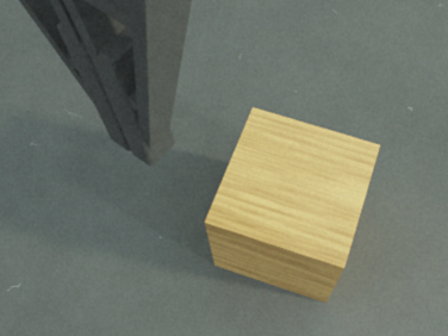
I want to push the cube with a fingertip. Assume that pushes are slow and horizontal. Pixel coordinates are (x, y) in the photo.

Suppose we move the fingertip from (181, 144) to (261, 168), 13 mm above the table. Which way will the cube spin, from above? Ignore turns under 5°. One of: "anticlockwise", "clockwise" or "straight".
clockwise
